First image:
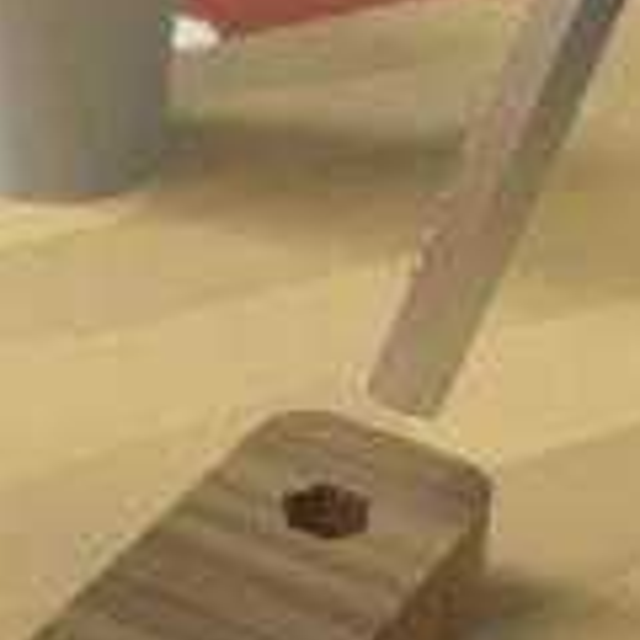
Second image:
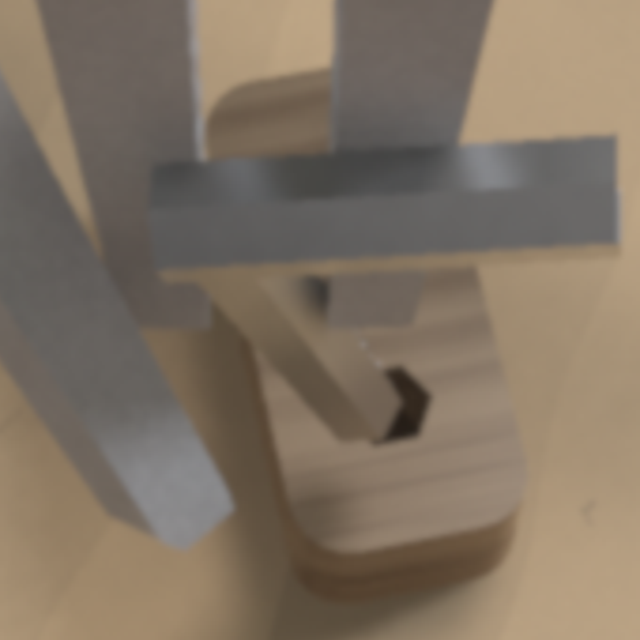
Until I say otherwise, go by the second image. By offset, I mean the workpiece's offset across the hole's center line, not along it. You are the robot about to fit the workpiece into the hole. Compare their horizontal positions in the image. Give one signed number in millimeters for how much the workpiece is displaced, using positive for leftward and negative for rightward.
+2.2 mm

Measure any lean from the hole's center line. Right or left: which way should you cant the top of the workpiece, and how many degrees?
Right, 8 degrees

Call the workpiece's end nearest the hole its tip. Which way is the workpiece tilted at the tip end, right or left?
Right

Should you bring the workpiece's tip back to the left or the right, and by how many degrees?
The left, 8°

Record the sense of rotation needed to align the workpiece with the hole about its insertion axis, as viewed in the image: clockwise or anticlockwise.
anticlockwise

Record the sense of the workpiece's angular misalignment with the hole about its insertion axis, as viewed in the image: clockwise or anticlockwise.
clockwise

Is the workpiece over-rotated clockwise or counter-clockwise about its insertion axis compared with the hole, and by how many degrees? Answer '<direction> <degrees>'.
clockwise 12

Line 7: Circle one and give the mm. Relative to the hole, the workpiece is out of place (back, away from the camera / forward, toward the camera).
Forward, toward the camera, 4.4 mm

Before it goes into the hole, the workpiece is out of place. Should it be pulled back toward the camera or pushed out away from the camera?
Pushed out

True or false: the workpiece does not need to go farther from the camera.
False

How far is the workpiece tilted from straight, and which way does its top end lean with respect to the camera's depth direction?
16 degrees, top end toward the camera

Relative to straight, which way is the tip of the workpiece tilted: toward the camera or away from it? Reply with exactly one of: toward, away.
away
